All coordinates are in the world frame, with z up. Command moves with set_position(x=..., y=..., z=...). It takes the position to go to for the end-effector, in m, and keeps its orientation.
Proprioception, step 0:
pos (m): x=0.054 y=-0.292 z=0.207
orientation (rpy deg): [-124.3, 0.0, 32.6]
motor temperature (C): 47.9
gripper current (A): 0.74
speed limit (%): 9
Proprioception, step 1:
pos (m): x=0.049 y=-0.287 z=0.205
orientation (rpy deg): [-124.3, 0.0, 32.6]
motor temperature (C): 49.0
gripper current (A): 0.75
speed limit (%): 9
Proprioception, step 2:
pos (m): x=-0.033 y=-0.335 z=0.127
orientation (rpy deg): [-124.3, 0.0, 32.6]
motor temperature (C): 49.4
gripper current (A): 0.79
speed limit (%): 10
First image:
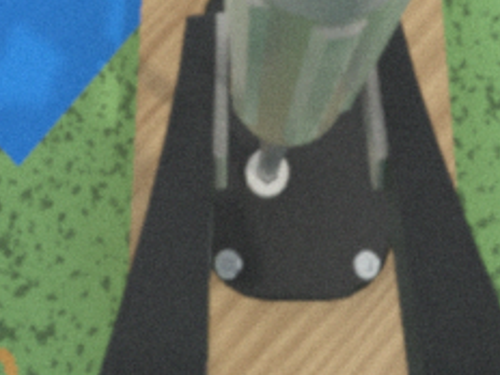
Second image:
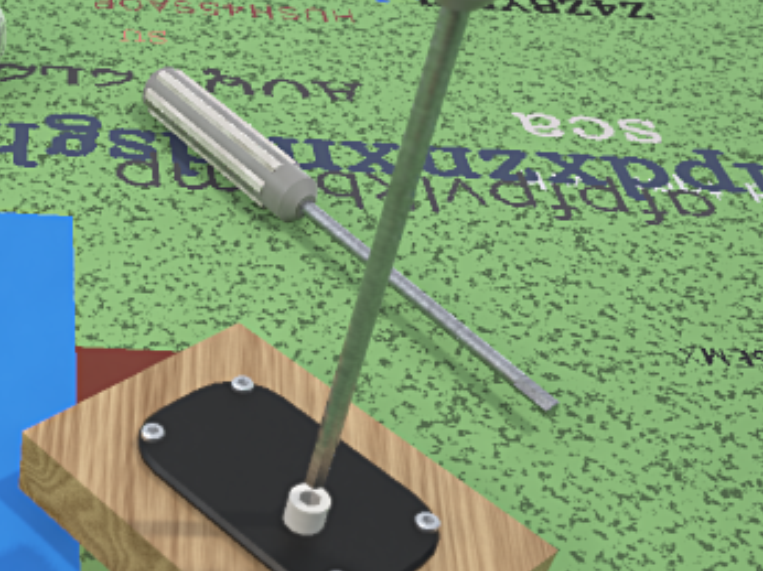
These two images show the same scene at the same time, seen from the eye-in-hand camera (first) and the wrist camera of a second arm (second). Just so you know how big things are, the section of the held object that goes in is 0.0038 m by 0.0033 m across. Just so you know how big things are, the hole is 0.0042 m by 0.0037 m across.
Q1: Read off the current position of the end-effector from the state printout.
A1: x=-0.033 y=-0.335 z=0.127

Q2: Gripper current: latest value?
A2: 0.79 A

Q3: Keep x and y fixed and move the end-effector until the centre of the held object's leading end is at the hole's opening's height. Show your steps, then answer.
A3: Now at x=-0.033 y=-0.335 z=0.127
Move by x=0.000 y=0.000 z=-0.004
x: -0.033 + 0.000 = -0.033
y: -0.335 + 0.000 = -0.335
z: 0.127 - 0.004 = 0.123
So: set_position(x=-0.033, y=-0.335, z=0.123)
